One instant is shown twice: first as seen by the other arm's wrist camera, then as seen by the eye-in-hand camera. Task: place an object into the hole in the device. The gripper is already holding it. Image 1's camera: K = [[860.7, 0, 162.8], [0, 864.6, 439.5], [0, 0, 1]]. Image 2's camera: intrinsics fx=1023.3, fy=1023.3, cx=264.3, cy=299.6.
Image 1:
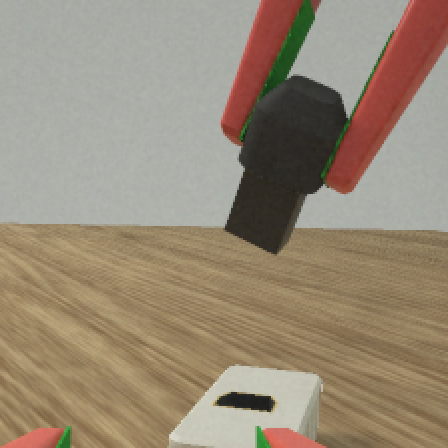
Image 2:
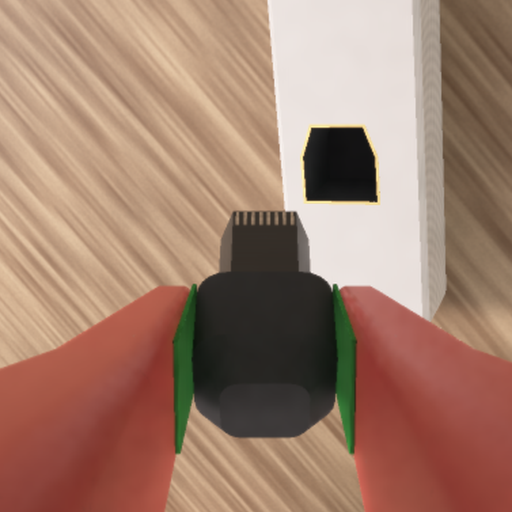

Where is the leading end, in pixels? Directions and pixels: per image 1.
(260, 232)

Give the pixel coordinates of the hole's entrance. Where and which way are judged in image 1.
(246, 401)

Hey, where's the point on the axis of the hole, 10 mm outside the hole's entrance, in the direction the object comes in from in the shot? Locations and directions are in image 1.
(249, 365)

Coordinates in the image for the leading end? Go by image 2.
(264, 246)

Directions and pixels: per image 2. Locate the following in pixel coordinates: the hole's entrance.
(339, 164)

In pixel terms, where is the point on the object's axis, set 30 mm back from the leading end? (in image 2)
(264, 373)

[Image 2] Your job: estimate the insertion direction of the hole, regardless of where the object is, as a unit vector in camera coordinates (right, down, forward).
[0.34, -0.37, 0.86]

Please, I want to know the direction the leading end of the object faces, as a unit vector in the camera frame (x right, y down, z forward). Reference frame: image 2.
[0.00, -0.66, 0.75]

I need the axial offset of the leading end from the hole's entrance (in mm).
45 mm

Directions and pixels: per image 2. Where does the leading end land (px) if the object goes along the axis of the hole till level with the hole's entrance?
(340, 174)

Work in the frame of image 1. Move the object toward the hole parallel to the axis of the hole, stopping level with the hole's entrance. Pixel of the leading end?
(245, 403)

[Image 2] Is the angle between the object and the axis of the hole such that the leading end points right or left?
Left

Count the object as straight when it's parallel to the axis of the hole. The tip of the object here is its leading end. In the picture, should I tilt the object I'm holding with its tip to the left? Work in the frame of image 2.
No

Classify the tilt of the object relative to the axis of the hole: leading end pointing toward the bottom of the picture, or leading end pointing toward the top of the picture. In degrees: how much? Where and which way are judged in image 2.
Up, 18°

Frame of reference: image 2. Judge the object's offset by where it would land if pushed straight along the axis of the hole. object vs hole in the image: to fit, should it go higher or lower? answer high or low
high

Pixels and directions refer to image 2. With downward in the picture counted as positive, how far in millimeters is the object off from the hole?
+2 mm

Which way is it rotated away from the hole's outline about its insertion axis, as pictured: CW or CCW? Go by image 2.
CW

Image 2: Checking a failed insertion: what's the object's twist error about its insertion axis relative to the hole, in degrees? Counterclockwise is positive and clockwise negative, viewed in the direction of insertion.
-8°

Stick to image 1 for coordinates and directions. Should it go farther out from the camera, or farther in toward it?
Farther out from the camera, 2 mm.

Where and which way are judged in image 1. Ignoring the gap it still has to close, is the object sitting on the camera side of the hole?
Yes
